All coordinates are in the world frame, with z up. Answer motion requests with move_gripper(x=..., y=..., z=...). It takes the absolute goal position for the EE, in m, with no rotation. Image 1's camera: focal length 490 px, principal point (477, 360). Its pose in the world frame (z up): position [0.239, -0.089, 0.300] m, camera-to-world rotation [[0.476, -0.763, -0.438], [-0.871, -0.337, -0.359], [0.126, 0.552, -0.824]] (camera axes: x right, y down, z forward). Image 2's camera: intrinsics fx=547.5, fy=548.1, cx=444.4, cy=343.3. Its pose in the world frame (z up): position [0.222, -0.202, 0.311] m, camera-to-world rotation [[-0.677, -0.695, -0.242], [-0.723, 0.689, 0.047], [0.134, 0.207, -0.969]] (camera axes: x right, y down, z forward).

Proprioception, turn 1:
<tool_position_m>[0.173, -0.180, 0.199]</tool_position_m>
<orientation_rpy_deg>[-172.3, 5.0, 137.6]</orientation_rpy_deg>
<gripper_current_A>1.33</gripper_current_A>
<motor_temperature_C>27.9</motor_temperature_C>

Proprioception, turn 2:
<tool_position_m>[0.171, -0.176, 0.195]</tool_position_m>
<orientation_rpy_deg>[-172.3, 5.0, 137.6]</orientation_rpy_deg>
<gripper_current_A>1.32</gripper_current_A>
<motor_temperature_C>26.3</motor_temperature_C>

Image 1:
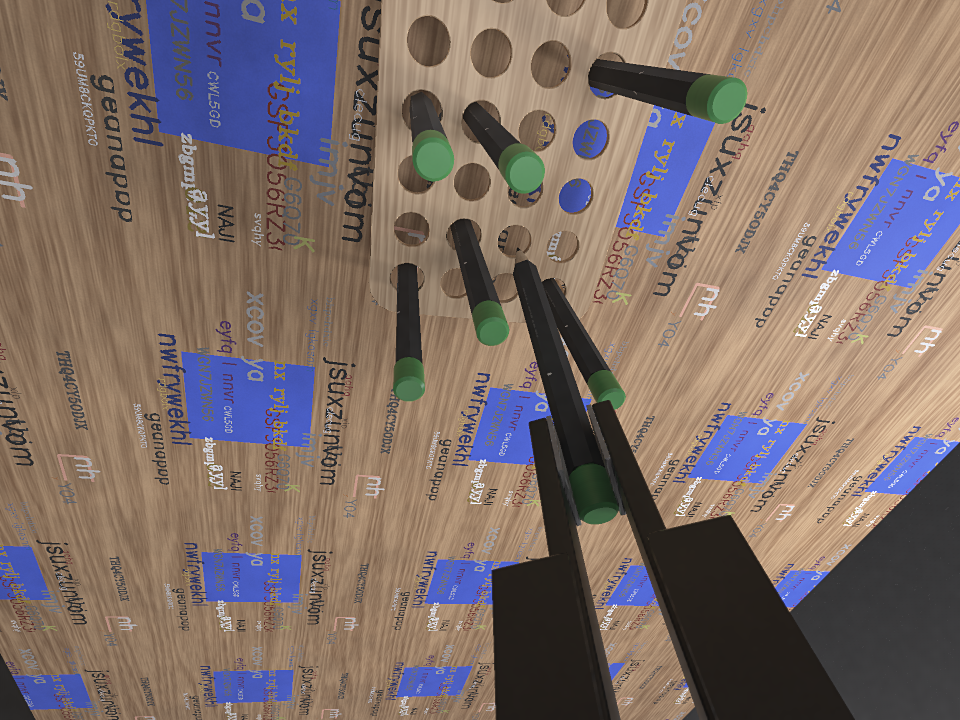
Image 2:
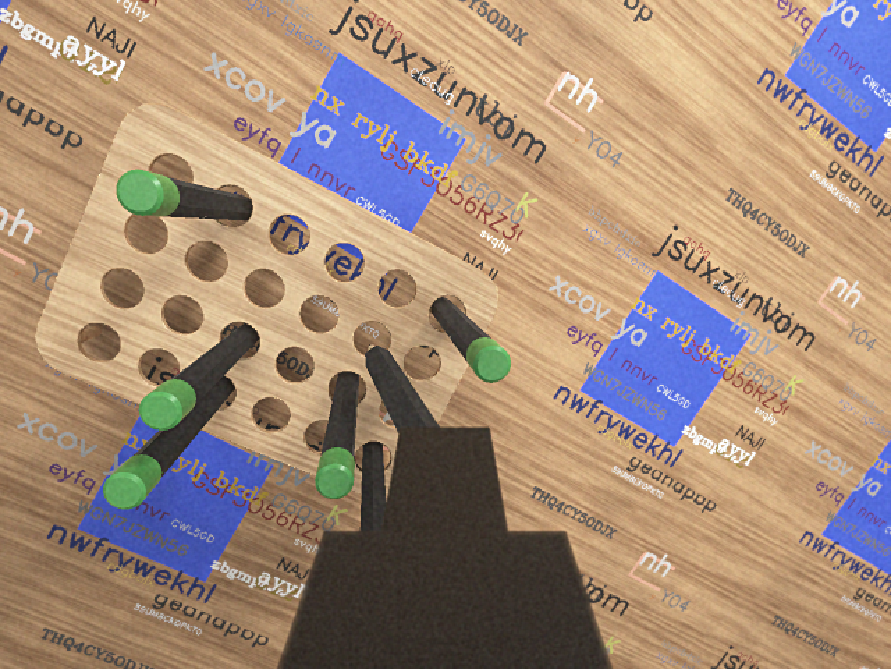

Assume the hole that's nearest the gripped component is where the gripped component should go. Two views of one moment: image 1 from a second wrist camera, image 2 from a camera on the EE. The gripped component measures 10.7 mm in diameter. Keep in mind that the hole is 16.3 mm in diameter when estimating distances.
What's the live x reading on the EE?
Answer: 0.171

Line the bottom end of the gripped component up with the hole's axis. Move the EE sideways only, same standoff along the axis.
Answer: move_gripper(x=0.171, y=-0.177, z=0.195)

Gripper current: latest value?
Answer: 1.32 A

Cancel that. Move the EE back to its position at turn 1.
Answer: move_gripper(x=0.173, y=-0.180, z=0.199)
